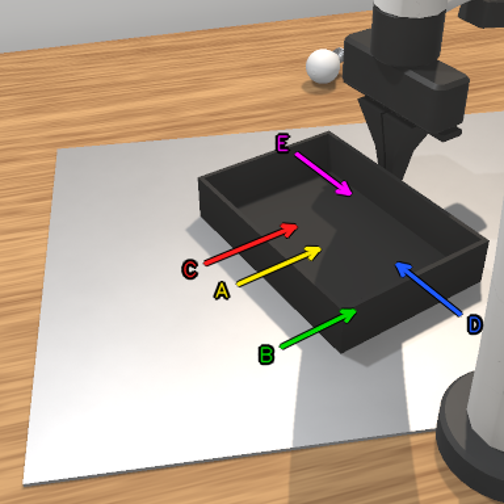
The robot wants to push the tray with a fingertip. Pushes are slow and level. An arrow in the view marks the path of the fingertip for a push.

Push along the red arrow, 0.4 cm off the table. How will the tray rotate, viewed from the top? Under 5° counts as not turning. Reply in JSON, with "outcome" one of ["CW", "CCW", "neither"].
{"outcome": "CW"}
